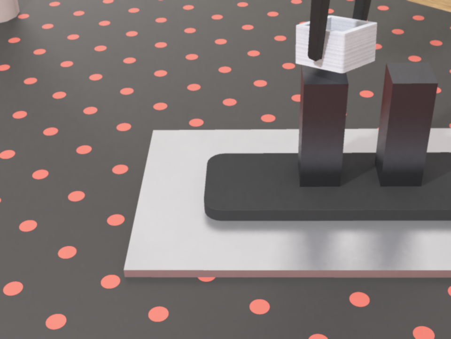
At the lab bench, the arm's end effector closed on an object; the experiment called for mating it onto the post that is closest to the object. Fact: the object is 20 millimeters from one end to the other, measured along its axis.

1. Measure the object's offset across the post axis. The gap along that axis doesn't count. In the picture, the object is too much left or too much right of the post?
Too much right

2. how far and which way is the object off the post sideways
5.3 mm right

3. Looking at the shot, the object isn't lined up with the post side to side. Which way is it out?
Right

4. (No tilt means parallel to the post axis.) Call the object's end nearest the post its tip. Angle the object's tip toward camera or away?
away
